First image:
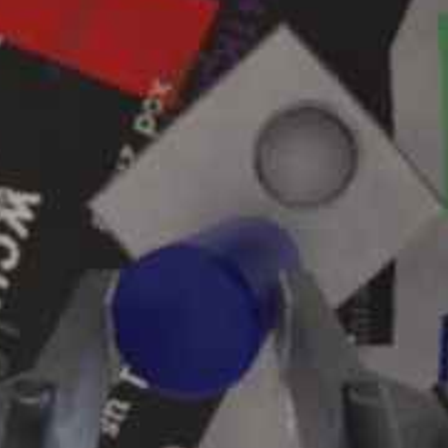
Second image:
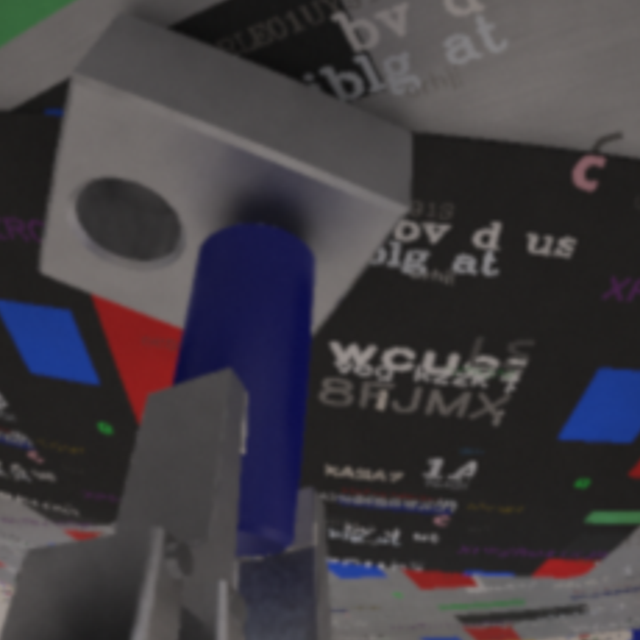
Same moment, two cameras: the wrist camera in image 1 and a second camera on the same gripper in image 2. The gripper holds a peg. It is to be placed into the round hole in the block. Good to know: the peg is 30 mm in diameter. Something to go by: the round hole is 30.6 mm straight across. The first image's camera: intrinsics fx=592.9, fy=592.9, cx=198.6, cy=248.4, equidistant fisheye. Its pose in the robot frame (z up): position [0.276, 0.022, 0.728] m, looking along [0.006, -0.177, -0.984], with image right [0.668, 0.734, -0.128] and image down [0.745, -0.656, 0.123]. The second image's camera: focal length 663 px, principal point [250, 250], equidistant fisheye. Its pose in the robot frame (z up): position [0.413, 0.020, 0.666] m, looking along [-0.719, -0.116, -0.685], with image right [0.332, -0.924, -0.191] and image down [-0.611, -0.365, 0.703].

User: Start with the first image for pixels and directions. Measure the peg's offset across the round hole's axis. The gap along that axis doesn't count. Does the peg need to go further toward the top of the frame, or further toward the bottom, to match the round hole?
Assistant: Further toward the top
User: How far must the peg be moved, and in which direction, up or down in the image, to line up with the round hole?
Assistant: 33.1 mm up
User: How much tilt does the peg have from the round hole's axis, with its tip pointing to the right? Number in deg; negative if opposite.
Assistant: 8
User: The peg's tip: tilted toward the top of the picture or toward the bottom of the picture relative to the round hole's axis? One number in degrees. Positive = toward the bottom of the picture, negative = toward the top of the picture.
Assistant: -1
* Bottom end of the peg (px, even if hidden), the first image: [252, 265]
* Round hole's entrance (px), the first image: [309, 155]
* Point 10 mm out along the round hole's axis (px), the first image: [311, 154]
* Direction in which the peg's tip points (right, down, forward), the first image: [0.27, -0.13, 0.95]
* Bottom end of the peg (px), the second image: [257, 257]
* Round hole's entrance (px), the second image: [125, 226]
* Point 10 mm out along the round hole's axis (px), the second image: [112, 252]
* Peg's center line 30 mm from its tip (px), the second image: [243, 362]
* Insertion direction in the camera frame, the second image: [0.19, -0.70, 0.69]
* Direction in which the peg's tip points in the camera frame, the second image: [0.11, -0.79, 0.60]
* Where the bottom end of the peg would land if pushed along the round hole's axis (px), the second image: [261, 244]
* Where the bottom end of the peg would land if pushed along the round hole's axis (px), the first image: [252, 262]
